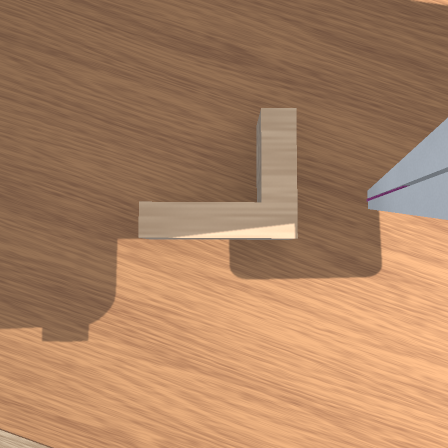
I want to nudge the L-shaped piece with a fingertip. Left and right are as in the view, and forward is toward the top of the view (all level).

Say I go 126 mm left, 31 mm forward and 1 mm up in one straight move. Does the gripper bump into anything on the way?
Yes
